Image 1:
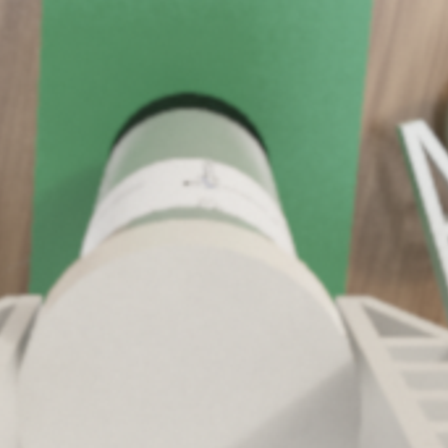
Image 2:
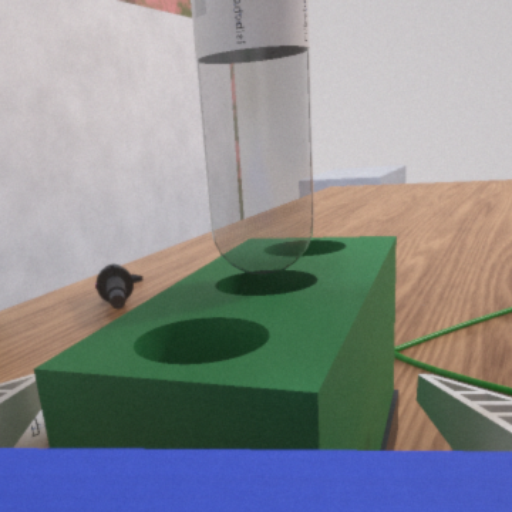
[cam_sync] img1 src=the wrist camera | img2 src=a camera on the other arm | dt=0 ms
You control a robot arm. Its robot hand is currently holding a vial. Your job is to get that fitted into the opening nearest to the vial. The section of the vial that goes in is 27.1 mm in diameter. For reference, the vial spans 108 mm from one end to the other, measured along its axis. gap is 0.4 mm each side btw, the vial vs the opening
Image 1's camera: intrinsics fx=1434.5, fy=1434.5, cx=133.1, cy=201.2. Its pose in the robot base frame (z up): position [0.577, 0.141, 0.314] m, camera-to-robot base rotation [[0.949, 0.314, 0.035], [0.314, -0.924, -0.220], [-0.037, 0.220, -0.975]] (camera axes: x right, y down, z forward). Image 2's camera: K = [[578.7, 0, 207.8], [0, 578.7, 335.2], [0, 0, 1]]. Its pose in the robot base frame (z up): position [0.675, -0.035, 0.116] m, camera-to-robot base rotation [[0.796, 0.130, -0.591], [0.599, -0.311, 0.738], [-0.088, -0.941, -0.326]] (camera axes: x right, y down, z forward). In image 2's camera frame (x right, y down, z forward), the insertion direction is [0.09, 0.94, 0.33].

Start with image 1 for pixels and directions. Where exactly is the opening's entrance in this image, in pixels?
(188, 173)
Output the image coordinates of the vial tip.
(187, 177)
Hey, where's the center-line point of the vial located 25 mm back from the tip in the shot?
(187, 211)
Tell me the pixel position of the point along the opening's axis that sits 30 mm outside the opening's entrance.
(188, 214)
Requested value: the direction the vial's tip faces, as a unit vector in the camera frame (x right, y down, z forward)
[0.04, -0.22, 0.97]
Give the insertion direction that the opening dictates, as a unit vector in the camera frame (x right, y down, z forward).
[0.04, -0.22, 0.97]
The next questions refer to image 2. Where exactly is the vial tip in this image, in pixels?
(264, 272)
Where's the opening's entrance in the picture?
(265, 281)
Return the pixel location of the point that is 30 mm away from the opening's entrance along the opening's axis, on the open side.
(259, 167)
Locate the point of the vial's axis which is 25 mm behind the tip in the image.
(259, 177)
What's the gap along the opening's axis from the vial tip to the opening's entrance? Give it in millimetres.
2.6 mm
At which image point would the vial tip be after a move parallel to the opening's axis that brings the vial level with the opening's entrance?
(265, 281)
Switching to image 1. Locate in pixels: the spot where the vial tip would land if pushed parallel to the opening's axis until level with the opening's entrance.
(187, 174)
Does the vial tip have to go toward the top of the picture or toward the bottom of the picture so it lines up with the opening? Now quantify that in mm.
0.2 mm up
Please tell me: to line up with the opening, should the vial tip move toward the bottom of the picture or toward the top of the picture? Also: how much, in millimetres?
0.2 mm up
